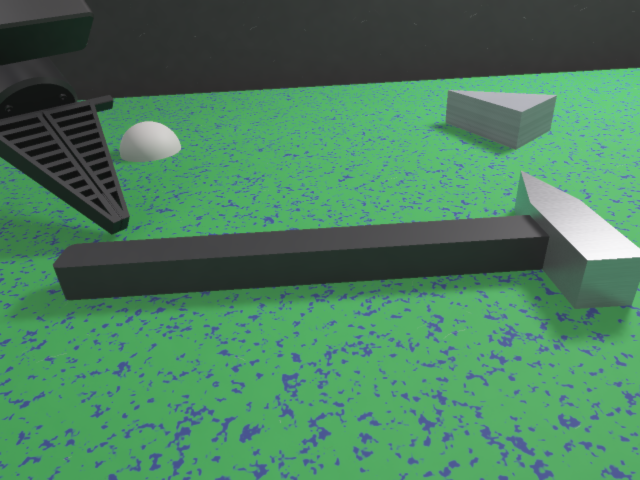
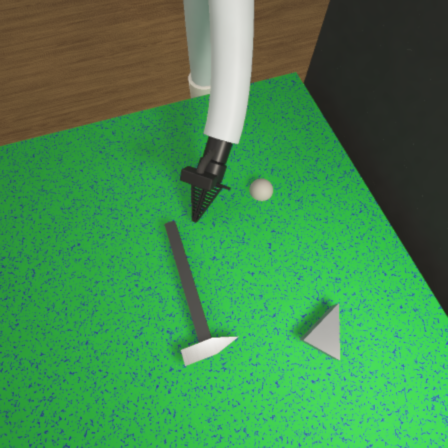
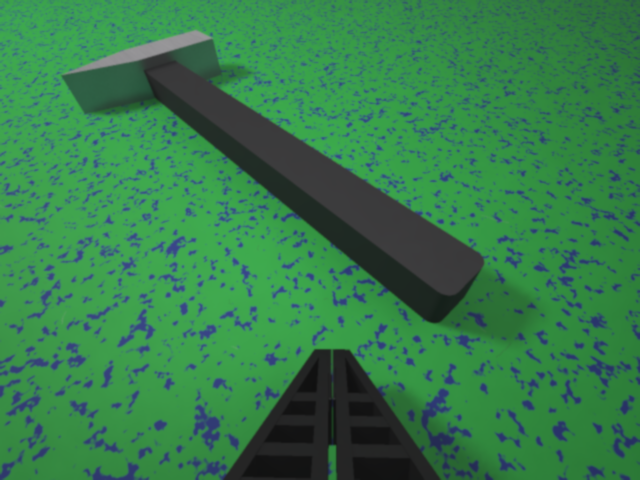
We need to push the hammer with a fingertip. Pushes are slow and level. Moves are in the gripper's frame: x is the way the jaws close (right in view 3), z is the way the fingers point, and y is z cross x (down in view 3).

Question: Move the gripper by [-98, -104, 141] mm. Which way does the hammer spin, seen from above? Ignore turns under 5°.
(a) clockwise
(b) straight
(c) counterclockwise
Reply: c
